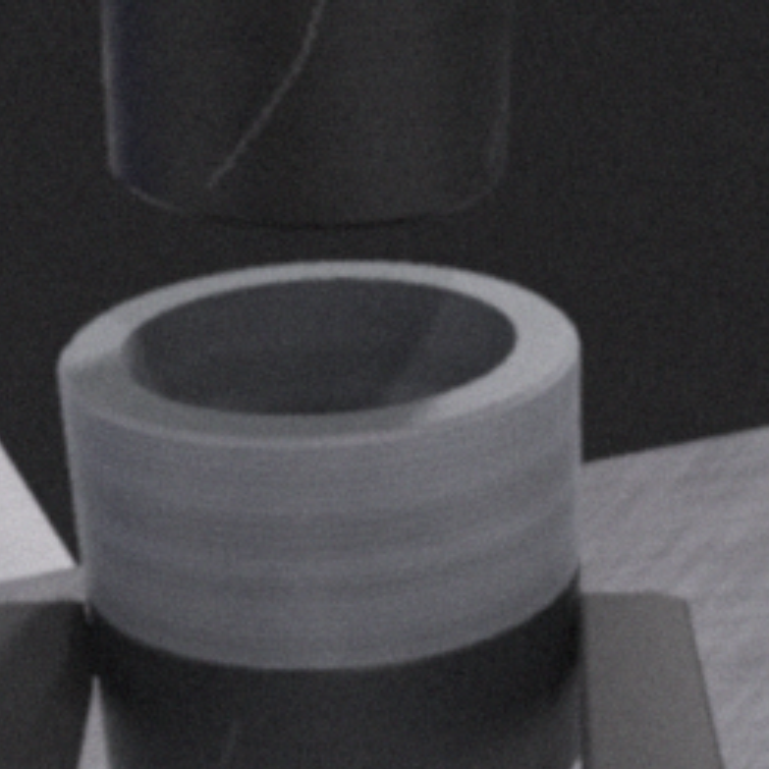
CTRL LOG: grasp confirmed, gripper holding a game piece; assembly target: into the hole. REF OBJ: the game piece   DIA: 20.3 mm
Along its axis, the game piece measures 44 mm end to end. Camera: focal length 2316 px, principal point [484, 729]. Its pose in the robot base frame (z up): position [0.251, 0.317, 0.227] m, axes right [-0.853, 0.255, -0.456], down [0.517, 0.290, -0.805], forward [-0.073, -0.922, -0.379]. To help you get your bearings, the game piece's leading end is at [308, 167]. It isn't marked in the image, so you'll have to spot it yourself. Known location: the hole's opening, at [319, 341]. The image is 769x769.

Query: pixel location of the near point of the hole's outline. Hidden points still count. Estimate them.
[323, 414]

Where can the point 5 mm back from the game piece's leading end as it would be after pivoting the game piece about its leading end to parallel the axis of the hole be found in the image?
[302, 69]

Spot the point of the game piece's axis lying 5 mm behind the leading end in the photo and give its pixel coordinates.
[308, 70]

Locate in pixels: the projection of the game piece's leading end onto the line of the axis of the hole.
[308, 189]

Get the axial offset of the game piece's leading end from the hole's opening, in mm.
8 mm

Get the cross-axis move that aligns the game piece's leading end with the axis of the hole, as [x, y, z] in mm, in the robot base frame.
[1.0, 3.7, -0.4]

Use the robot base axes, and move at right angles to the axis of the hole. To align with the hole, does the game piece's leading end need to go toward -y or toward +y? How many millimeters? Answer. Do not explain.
+y, 4 mm

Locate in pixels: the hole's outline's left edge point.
[119, 352]

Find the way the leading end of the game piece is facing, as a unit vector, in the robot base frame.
[0.43, -0.24, -0.87]

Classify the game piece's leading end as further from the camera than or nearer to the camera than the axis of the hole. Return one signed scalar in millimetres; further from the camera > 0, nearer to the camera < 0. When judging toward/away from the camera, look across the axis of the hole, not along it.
4

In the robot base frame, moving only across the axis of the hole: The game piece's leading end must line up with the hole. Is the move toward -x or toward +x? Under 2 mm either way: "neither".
neither

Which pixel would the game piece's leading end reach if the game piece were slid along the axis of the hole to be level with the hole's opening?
[318, 317]

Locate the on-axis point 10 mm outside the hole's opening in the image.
[306, 149]

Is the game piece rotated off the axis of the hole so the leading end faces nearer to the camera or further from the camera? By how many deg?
further, 2.0 degrees
